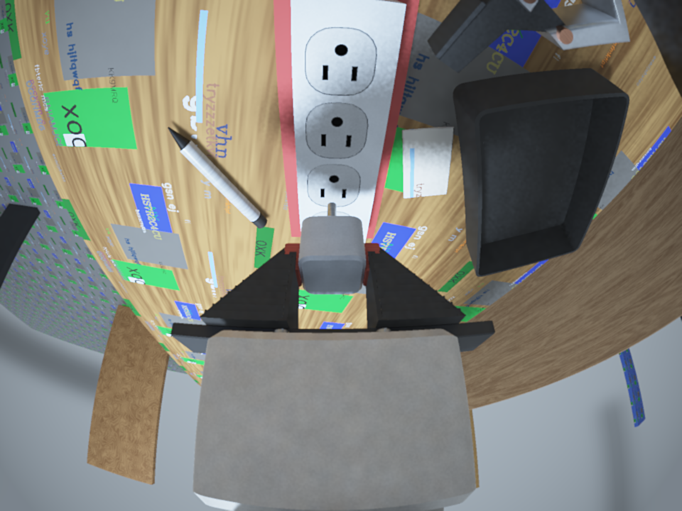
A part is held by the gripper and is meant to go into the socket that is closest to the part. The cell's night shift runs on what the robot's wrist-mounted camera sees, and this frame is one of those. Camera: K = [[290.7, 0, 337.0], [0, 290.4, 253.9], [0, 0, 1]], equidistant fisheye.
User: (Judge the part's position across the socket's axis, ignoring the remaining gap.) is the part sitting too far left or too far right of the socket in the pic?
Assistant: too far left
